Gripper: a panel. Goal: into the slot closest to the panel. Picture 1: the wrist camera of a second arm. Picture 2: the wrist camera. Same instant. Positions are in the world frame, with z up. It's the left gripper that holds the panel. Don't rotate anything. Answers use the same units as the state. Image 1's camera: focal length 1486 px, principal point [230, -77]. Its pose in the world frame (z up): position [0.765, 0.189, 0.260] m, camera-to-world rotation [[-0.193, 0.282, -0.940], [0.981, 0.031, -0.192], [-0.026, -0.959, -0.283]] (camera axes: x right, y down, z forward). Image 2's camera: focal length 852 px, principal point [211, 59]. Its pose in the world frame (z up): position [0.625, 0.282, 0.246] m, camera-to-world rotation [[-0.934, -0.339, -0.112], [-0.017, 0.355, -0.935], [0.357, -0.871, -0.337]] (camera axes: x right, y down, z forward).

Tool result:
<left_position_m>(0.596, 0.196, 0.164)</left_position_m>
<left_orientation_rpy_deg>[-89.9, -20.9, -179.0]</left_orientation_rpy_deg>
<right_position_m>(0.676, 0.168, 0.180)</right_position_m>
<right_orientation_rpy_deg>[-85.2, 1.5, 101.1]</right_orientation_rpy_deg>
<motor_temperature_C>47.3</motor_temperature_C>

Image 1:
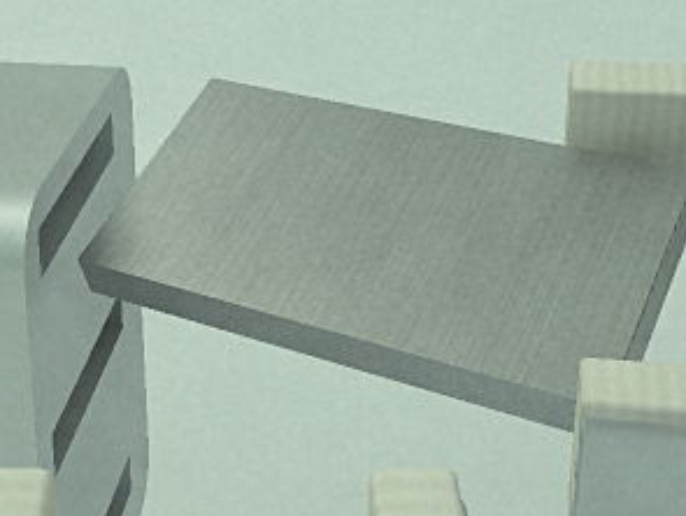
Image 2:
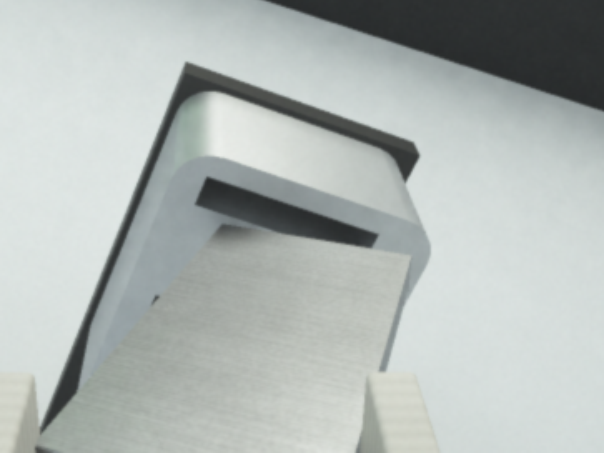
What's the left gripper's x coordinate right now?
0.596 m
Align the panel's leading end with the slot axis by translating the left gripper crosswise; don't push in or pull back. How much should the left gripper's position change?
(0.005, 0.000, 0.000)
